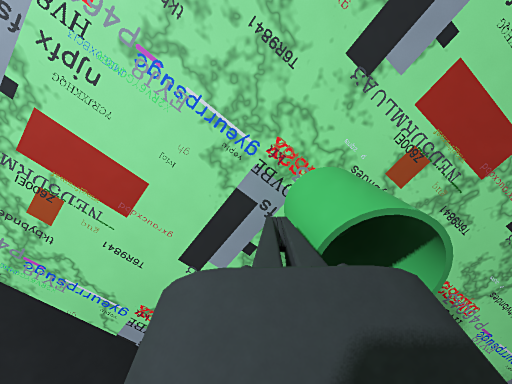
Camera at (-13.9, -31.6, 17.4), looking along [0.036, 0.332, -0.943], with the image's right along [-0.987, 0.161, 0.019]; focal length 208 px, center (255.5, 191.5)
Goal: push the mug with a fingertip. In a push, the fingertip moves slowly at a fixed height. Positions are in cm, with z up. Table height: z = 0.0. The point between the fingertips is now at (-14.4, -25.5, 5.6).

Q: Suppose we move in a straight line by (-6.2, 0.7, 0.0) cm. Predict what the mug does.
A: It slides, and turns clockwise by about 35° (seen from above).

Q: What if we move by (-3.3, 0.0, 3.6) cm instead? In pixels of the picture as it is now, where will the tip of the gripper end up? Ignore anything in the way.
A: (356, 244)

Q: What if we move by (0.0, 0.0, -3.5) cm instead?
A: (271, 198)

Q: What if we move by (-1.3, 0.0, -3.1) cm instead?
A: (288, 198)

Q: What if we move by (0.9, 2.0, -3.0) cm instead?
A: (264, 226)
